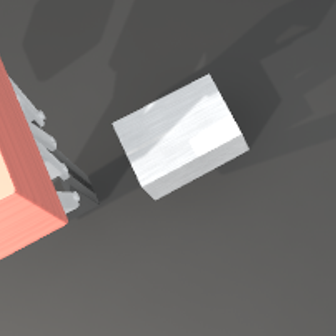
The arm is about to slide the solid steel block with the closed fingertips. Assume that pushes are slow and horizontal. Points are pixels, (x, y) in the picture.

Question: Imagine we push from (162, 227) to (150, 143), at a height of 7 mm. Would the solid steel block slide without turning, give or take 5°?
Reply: No
